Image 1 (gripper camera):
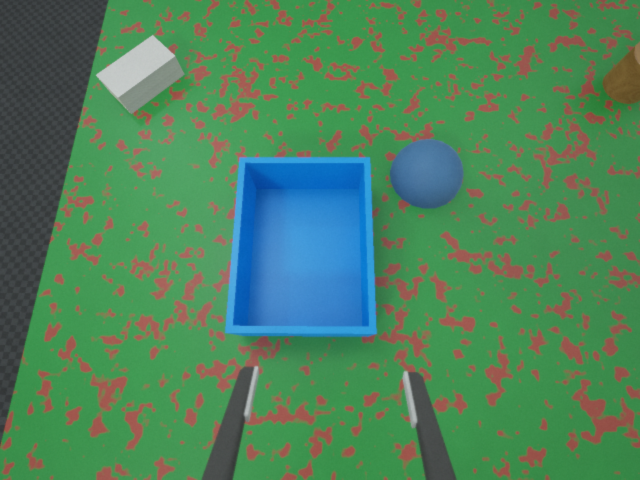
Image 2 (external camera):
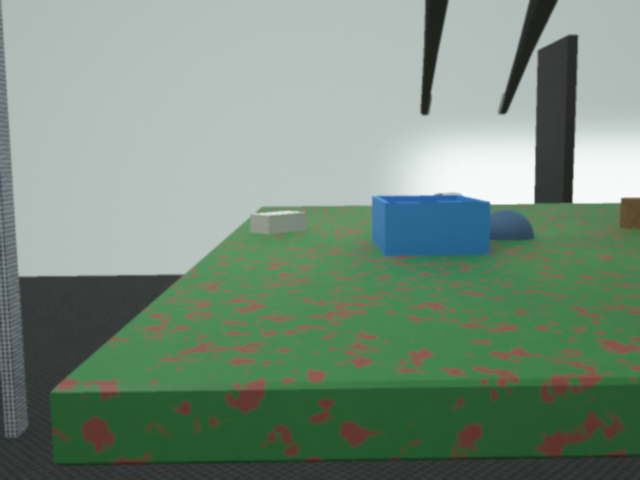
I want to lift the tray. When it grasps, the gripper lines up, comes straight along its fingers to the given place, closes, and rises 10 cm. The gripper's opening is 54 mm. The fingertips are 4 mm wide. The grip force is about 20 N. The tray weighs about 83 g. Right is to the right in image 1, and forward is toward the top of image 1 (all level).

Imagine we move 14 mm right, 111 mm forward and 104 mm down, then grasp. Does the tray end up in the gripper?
Yes.

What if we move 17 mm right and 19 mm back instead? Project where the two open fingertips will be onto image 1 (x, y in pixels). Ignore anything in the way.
(302, 427) and (453, 432)

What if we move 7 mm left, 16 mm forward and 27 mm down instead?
(255, 330) and (373, 334)

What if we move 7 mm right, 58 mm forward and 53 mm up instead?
(262, 161) and (454, 165)

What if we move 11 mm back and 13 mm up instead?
(250, 405) and (413, 411)
